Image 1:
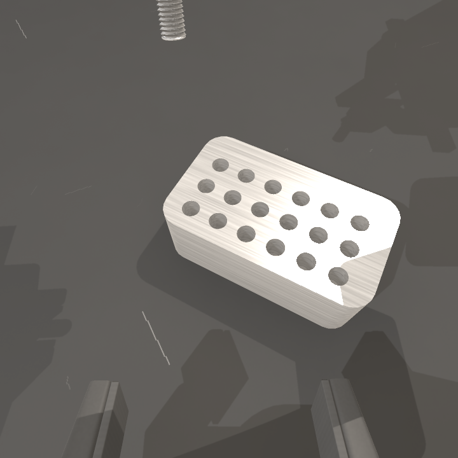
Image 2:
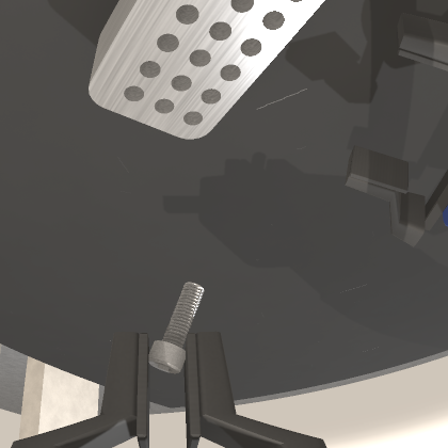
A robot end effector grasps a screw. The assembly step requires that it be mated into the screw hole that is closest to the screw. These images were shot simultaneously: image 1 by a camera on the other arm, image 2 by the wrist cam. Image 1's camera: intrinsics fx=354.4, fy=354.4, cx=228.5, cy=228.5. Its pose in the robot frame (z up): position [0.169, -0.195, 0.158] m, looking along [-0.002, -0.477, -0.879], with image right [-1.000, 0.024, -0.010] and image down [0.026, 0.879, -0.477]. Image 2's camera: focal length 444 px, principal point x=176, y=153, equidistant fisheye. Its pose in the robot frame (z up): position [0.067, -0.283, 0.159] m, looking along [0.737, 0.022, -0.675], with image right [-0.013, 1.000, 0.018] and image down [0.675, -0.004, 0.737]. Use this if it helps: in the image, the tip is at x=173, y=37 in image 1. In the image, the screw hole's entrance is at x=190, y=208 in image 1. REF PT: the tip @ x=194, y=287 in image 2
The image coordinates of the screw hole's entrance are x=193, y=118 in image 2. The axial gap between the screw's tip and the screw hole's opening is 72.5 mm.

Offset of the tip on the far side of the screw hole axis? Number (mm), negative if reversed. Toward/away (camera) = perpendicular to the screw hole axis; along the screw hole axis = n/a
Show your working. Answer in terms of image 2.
Image 2: tip at x=194, y=287, screw hole at x=193, y=118
Image 1: tip at x=173, y=37, screw hole at x=190, y=208
Let g be the gap along the axis, d the offset away from image 2's camera, and s the offset to the right in image 2
s ≈ -2.4 mm
In image 2 it looks 46.8 mm out along the axis: 0.68 g + 0.73 d + 0.01 s = 46.8
In image 1 it looks 3.9 mm across the axis (right is positive): -0.99 d - 0.12 s = 3.9
Solving: g = 72.8 mm, d = -3.6 mm
Answer: -3.6
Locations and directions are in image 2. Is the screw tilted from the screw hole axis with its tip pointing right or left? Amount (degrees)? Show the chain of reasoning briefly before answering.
Tip at x=194, y=287
20 mm back along its center line: x=169, y=350
If it were straight, that would be at x=197, y=354
The difference has a component of 27.6 px left
At about 3.84 px/mm, that's 27.6 / 3.84 = 7.2 mm
Its rear end leans asin(7.2 / 20) = 21° that way, so its tip points right
Answer: Right, 21°
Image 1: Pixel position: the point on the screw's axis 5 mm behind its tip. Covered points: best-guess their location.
x=170, y=13
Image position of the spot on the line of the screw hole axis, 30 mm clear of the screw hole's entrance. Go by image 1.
x=181, y=161
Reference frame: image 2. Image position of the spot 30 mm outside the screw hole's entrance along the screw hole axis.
x=196, y=178
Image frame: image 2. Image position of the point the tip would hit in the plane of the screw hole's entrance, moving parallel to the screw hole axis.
x=186, y=111
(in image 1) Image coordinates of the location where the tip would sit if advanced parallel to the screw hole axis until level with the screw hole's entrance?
x=199, y=202
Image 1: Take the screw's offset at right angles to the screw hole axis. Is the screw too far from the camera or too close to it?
Too far from the camera, by 2.1 mm.
